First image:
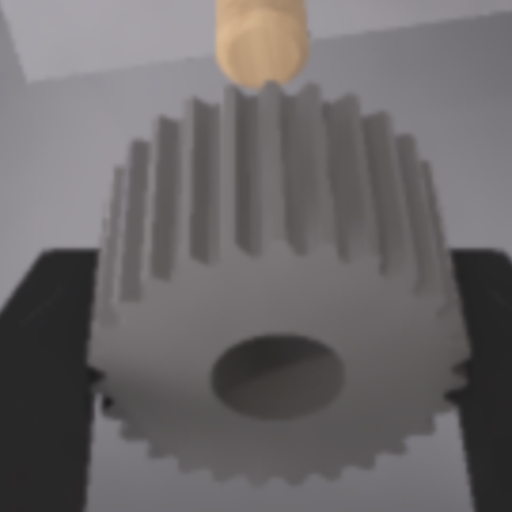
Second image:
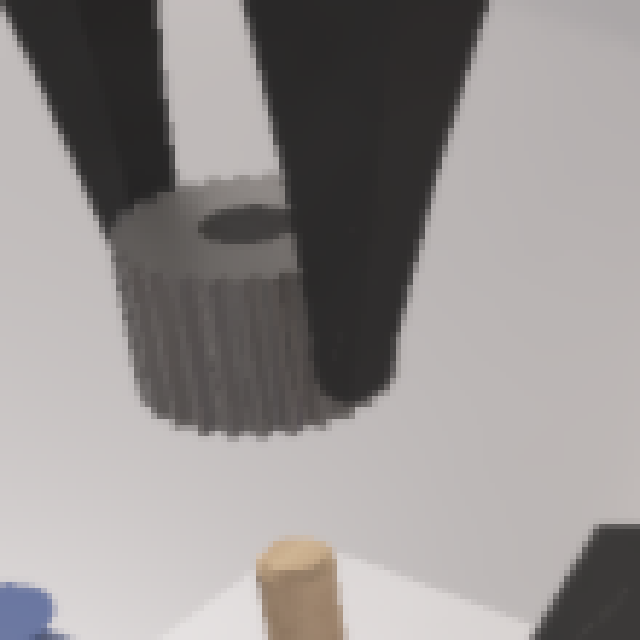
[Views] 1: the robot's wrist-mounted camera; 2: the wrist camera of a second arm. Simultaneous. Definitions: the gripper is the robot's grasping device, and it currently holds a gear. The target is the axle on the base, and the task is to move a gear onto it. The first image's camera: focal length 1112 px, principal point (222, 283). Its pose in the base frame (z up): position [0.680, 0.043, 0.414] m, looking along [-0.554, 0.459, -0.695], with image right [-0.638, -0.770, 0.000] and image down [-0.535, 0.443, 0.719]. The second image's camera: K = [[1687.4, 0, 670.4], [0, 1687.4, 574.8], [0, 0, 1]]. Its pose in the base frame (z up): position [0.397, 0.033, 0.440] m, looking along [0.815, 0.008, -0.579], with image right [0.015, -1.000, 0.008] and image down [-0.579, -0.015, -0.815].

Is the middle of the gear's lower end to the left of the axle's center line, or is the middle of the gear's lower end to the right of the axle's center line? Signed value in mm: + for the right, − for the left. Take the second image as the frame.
0.3
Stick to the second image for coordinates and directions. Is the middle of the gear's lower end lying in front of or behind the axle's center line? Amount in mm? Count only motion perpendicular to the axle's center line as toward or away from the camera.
0.2 mm behind
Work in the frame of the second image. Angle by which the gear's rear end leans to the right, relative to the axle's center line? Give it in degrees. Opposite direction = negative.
0
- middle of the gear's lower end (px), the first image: (270, 217)
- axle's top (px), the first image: (263, 57)
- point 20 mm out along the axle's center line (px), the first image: (267, 154)
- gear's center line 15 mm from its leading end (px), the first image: (275, 317)
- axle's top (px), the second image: (294, 553)
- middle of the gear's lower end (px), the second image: (270, 373)
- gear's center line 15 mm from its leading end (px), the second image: (256, 278)
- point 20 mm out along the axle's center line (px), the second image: (277, 443)
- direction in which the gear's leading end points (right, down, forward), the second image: [-0.01, 0.82, 0.58]
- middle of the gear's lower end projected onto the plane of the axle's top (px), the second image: (296, 553)
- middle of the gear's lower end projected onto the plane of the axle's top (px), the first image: (263, 54)
